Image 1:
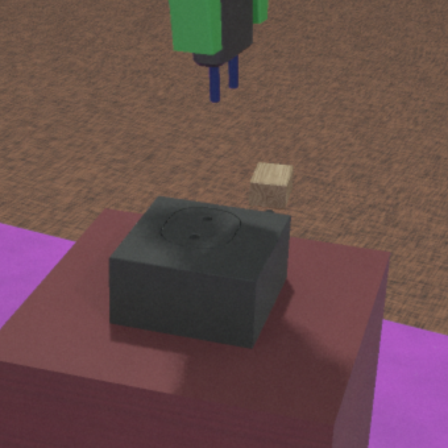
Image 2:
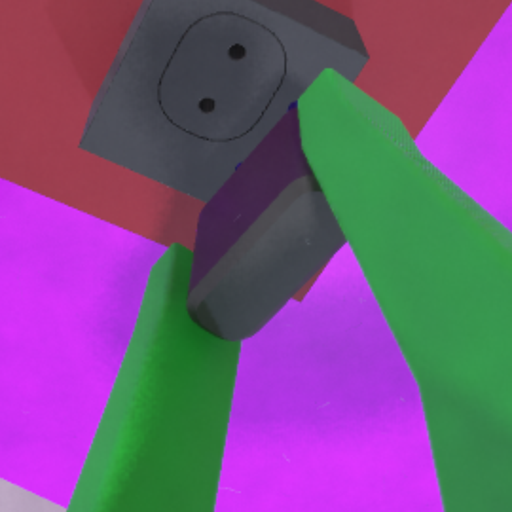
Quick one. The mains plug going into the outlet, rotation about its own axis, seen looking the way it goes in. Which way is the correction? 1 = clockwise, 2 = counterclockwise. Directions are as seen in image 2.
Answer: 2
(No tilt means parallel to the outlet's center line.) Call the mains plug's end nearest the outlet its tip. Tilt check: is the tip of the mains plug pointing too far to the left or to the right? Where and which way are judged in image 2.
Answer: right
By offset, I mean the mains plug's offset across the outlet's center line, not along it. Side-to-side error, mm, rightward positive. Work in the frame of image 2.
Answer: 11 mm
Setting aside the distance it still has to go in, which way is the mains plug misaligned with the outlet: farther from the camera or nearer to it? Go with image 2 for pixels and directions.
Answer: Nearer
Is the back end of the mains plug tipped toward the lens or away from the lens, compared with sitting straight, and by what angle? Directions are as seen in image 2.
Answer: Toward the lens, 2°
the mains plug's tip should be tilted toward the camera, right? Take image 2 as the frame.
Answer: yes
